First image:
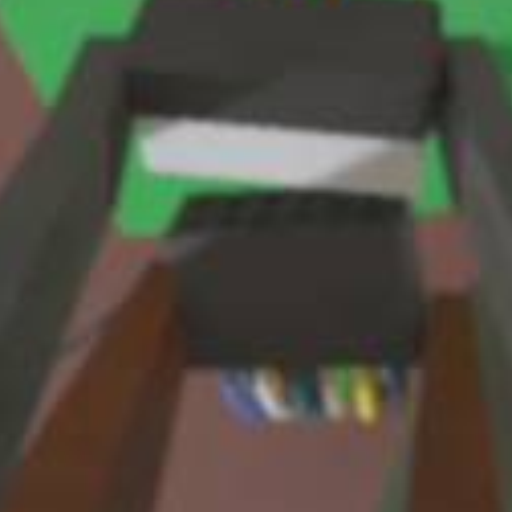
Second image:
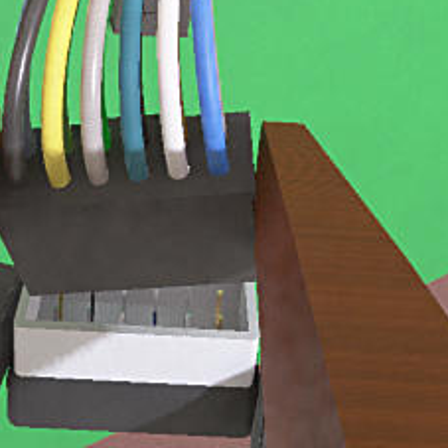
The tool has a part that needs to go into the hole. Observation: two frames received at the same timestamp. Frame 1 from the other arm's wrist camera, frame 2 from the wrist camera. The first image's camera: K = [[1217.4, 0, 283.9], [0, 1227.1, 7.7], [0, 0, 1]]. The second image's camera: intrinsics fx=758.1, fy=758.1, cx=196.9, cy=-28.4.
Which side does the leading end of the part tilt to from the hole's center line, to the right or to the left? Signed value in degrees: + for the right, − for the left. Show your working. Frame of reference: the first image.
Leading end at (285, 208)
20 mm back along its center line: (305, 312)
If it were straight, that would be at (290, 286)
The difference has a component of 13.2 px to the right
At about 5.82 px/mm, that's 13.2 / 5.82 = 2.3 mm
Its back end leans asin(2.3 / 20) = 7° that way, so its leading end points to the left
=> -7
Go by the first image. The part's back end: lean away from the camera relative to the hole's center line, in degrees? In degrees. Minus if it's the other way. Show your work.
Leading end at (285, 208)
20 mm back along its center line: (305, 312)
If it were straight, that would be at (290, 286)
The difference has a component of 31.5 px nearer to the camera
At about 4.77 px/mm, that's 31.5 / 4.77 = 6.6 mm
Its back end leans asin(6.6 / 20) = 19° that way, so its leading end points further from the camera
=> -19
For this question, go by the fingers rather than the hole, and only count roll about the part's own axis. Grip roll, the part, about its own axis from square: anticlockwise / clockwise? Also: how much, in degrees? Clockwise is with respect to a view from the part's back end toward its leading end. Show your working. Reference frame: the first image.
Across its leading end, its midline runs from (173, 213) to (403, 202)
Square in the fingers, that would run from (172, 214) to (403, 201)
So it's rolled about 2° anticlockwise
=> 2 deg anticlockwise
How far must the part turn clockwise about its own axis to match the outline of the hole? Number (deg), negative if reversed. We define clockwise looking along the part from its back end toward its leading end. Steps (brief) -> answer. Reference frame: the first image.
Across its leading end, its midline runs from (173, 213) to (403, 202)
Matched to the hole, that would run from (173, 213) to (403, 202)
So it's rolled about 0°
=> 0
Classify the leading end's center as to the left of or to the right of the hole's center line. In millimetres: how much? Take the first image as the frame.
1.3 mm left
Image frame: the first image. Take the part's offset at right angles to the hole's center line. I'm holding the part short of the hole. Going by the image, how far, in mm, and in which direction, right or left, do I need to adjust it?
1.3 mm, right
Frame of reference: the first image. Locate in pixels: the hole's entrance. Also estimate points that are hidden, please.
(289, 140)
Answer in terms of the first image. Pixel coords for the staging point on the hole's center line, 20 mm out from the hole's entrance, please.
(294, 224)
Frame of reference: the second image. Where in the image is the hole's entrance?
(140, 293)
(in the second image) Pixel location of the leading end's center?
(146, 249)
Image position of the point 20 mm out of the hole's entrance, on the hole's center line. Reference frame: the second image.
(145, 205)
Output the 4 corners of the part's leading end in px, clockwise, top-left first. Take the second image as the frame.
(43, 220), (255, 205), (261, 282), (30, 297)
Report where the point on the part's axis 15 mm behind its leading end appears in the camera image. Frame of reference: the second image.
(132, 200)
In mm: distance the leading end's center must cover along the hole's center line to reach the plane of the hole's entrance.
12.8 mm
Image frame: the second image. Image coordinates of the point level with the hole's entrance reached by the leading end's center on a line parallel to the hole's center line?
(142, 305)
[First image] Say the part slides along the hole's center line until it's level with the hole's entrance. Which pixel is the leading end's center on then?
(282, 152)
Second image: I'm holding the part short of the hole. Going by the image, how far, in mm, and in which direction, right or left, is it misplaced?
0.6 mm, right
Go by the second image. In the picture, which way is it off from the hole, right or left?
right
